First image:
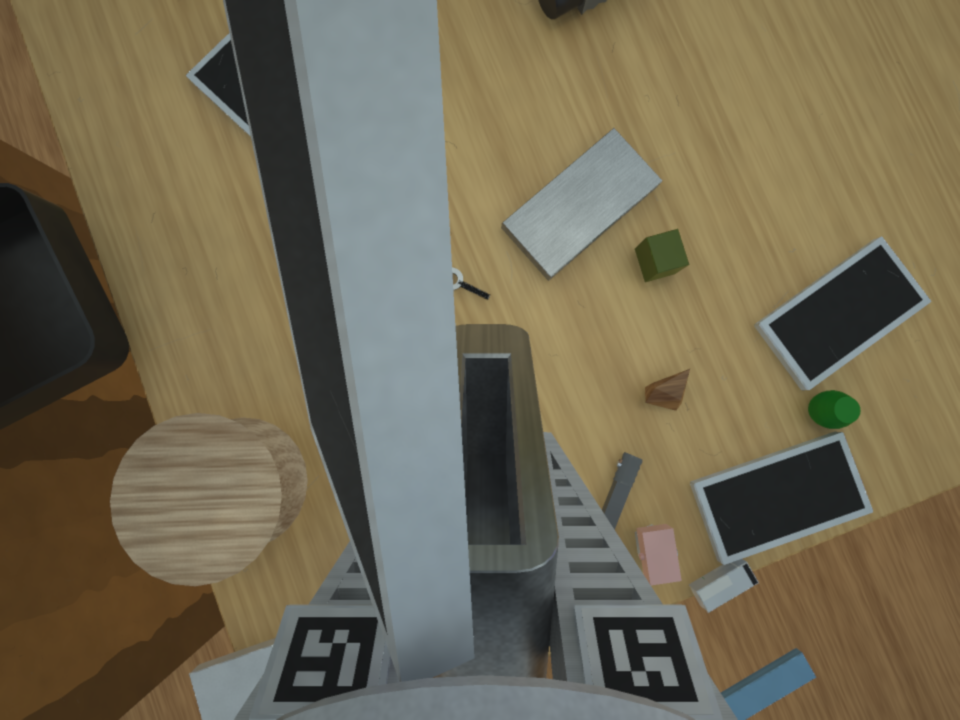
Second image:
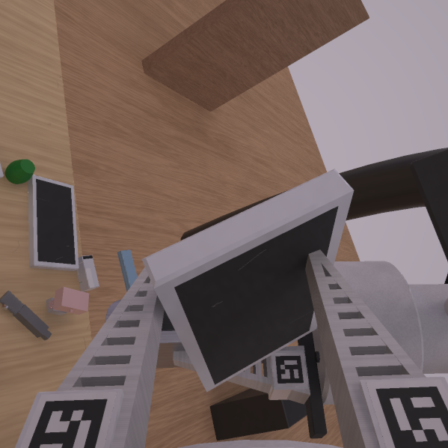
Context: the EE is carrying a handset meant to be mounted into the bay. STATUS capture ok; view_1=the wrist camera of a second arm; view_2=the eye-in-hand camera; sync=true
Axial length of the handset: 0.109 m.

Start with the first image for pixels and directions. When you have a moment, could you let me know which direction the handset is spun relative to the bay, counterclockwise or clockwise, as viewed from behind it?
Counterclockwise
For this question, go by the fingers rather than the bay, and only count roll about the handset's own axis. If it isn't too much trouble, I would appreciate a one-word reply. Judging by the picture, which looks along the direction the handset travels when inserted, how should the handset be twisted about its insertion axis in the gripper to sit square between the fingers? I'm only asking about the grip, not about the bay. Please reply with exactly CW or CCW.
CW
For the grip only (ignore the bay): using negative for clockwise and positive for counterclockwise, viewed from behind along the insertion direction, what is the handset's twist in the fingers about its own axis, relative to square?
26°
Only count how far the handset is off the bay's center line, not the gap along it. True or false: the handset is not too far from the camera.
True
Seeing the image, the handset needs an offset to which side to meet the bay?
The right
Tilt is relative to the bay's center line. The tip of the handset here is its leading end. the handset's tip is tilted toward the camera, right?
yes
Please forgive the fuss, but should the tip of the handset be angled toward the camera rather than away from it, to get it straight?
No
